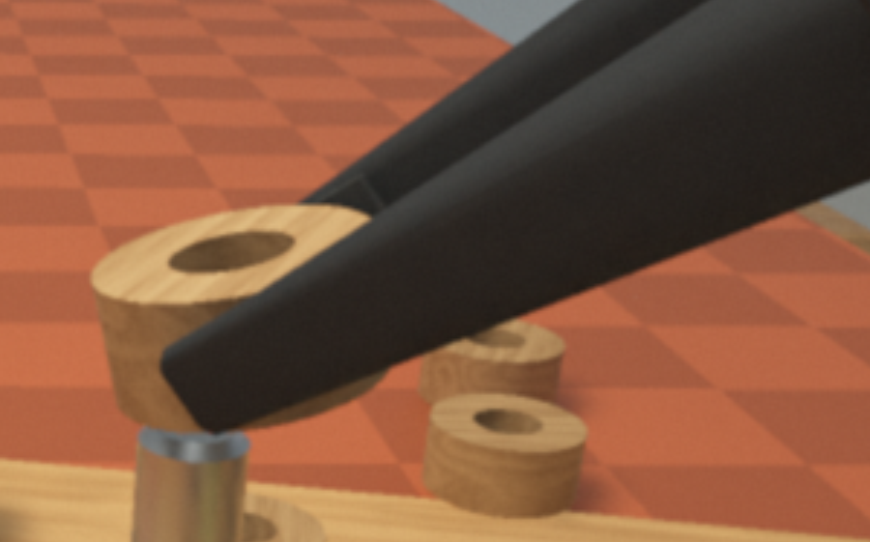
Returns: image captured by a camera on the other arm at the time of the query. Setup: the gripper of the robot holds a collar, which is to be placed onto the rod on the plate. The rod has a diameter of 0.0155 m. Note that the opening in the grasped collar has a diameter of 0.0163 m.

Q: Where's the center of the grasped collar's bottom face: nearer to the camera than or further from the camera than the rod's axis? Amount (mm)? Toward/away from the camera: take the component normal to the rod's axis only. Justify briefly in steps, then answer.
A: Bottom at (252, 377), rod at (195, 426)
Gap along the axis ≈ 10.2 mm
Pushed straight on, it lands at (245, 448)
Its miss has a component of 17.4 px nearer to the camera
Scale that way ≈ 2.87 px/mm
Offset = 17.4 / 2.87 = 6.1 mm
Final answer: 6.1 mm nearer
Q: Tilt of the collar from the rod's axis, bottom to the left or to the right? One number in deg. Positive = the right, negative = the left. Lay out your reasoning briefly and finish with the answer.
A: Bottom at (252, 377)
10 mm back along its center line: (240, 306)
If it were straight, that would be at (259, 305)
The difference has a component of 18.7 px to the left
At about 7.87 px/mm, that's 18.7 / 7.87 = 2.4 mm
Its top leans asin(2.4 / 10) = 14° that way, so its bottom points to the right
Final answer: +14
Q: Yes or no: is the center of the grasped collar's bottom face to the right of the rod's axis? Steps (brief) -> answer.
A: Bottom at (252, 377), rod at (195, 426)
Gap along the axis ≈ 10.2 mm
Pushed straight on, it lands at (245, 448)
Its miss has a component of 52.3 px to the right
Scale that way ≈ 7.49 px/mm
Offset = 52.3 / 7.49 = 7.0 mm
Final answer: Yes
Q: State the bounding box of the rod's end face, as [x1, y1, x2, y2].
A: [153, 410, 236, 442]
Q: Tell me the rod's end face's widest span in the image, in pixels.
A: 84
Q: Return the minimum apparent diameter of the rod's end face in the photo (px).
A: 32
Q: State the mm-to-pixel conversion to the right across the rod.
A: 7.4
